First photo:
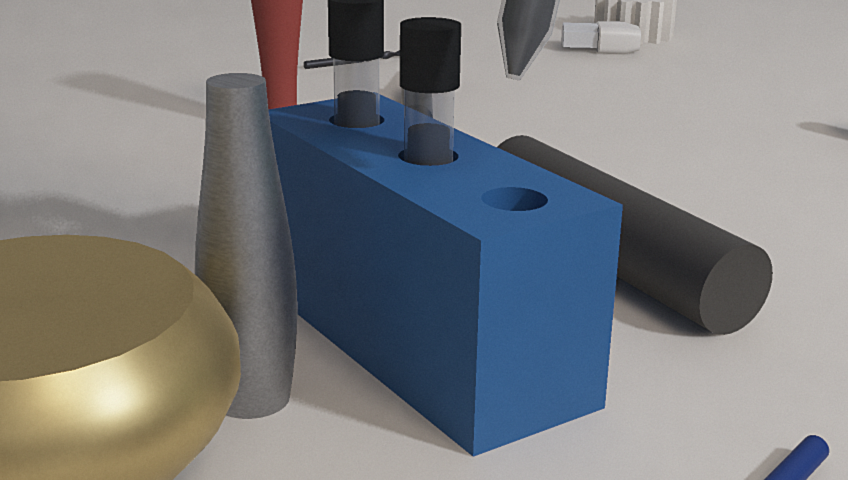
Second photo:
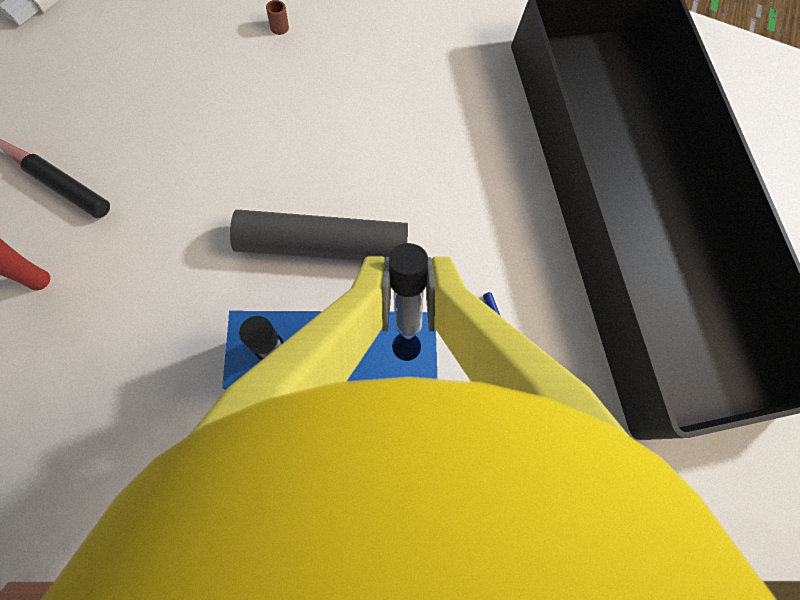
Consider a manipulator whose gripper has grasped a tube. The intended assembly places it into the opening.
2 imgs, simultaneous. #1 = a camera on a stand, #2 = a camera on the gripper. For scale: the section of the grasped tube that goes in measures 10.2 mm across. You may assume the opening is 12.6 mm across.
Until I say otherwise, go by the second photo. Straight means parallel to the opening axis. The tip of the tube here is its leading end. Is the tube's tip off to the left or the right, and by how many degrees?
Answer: The right, 5°

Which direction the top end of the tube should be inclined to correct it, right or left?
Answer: It should be inclined to the right.

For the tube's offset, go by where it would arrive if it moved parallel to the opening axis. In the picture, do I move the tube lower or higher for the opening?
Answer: Move it higher in the picture.

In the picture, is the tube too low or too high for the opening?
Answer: It's too low in the picture.

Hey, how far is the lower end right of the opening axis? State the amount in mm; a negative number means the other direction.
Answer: -1.3

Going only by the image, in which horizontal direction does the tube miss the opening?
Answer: Leftward

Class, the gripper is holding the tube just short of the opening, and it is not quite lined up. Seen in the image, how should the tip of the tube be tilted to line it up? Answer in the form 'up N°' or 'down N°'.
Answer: up 17°

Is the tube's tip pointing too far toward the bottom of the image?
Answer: Yes
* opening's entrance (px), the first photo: [514, 198]
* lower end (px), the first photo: [513, 79]
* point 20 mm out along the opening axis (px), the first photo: [519, 95]
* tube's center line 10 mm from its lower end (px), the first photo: [525, 24]
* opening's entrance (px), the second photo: [406, 346]
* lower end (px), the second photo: [408, 336]
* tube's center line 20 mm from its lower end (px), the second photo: [408, 308]
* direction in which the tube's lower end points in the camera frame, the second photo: [0.00, 0.57, 0.82]
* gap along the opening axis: 22.9 mm
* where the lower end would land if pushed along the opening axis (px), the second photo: [403, 347]
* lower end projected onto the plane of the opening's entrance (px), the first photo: [507, 197]

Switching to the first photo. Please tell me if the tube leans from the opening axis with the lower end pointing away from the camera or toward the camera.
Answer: toward
